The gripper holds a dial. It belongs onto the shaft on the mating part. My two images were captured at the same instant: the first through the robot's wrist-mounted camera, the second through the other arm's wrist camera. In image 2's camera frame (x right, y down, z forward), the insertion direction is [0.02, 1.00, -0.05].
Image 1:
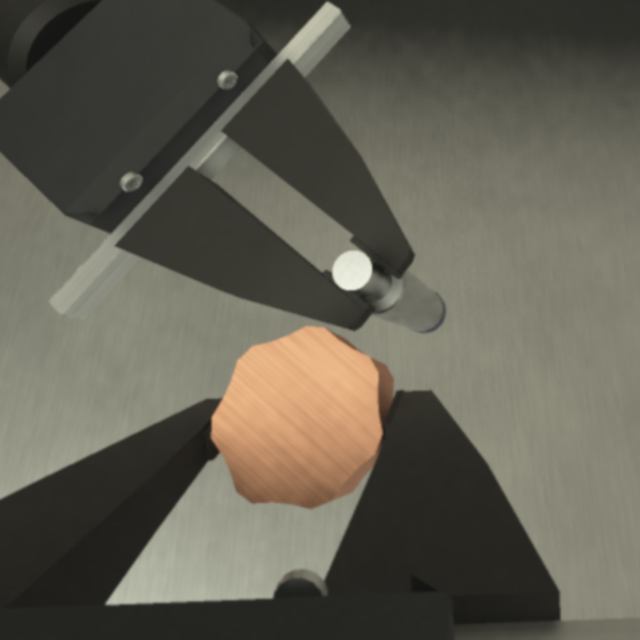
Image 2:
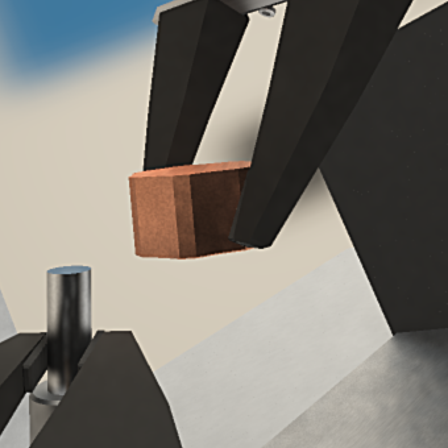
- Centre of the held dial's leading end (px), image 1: (324, 416)
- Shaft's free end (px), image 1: (352, 270)
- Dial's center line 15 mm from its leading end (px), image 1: (301, 415)
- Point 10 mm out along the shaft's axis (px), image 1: (339, 263)
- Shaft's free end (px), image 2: (69, 269)
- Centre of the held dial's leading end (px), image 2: (203, 243)
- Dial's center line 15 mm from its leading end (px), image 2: (197, 175)
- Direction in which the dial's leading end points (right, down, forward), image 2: [0.09, 1.00, -0.02]
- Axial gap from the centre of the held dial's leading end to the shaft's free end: 2.1 mm
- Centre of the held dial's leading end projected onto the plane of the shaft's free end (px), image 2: (203, 253)
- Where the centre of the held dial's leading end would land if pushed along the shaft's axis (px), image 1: (327, 415)
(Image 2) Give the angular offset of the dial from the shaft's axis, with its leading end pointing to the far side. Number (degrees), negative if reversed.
1
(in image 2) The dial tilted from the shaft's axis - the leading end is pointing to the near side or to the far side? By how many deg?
Far side, 1 degree
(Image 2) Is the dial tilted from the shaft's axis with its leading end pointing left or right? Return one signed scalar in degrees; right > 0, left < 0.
4
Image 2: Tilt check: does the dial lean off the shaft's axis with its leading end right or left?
Right
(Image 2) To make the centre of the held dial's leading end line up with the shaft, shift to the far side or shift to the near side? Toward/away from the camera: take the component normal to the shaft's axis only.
Near side
